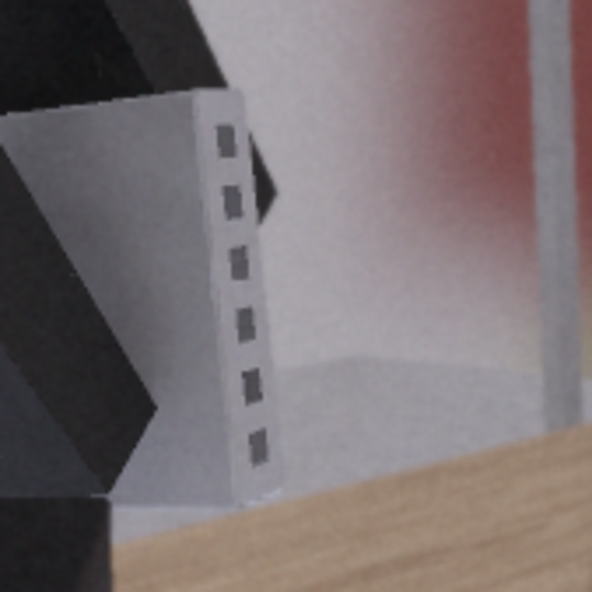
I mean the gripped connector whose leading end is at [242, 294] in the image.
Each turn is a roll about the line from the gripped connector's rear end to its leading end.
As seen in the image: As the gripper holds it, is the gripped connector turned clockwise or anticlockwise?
Clockwise
